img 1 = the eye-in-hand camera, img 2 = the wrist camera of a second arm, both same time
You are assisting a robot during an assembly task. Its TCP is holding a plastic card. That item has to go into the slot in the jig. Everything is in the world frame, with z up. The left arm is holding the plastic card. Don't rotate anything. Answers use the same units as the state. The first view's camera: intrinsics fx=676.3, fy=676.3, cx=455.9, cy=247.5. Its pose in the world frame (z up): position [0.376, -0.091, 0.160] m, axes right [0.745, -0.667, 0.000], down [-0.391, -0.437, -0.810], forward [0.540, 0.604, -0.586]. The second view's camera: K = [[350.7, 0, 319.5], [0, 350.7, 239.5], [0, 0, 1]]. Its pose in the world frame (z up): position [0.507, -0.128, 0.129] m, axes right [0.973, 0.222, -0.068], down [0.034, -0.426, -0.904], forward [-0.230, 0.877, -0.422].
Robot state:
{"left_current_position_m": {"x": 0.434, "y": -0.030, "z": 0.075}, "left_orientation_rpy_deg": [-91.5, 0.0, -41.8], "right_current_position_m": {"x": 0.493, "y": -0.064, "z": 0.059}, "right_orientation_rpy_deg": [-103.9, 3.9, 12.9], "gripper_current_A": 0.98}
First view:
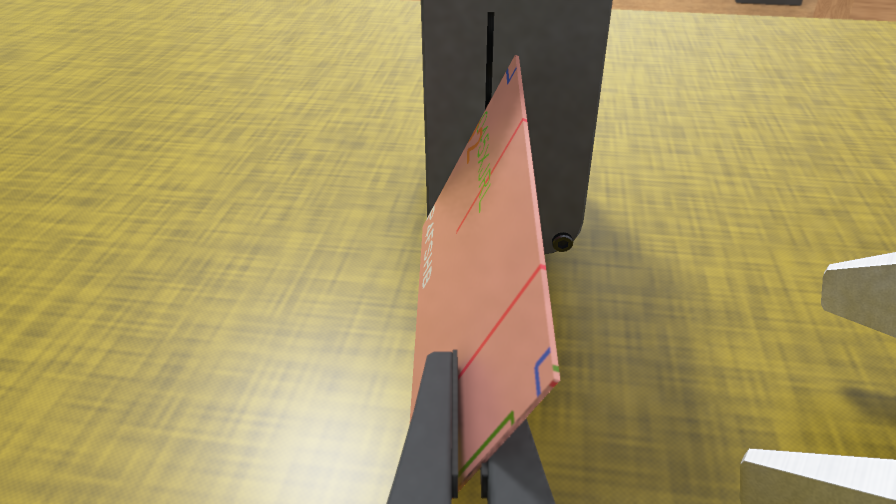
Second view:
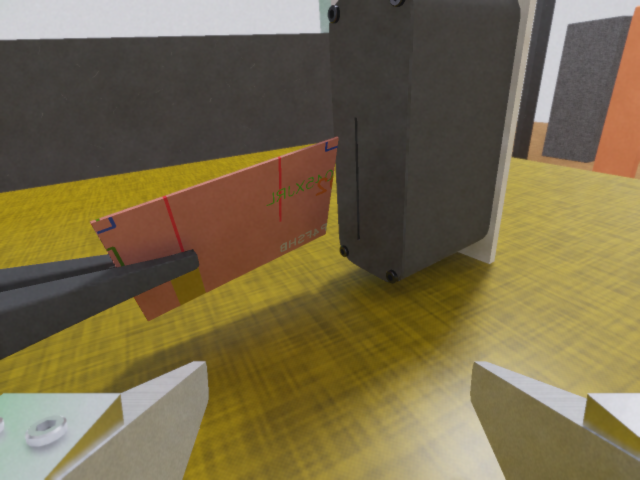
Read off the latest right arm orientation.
[-103.9, 3.9, 12.9]
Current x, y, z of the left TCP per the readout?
{"x": 0.434, "y": -0.030, "z": 0.075}
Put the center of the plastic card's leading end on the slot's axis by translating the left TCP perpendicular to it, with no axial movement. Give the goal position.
{"x": 0.438, "y": -0.034, "z": 0.077}
